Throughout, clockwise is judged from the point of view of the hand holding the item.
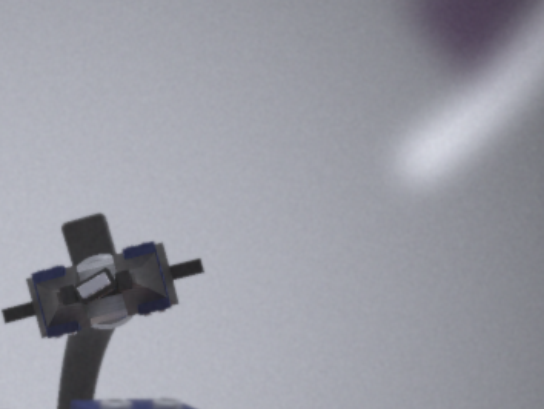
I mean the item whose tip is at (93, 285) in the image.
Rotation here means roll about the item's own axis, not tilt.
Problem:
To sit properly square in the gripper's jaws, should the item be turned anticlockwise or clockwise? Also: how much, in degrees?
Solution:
Anticlockwise, 15 deg
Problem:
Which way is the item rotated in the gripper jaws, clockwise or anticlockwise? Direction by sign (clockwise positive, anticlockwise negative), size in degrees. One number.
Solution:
15
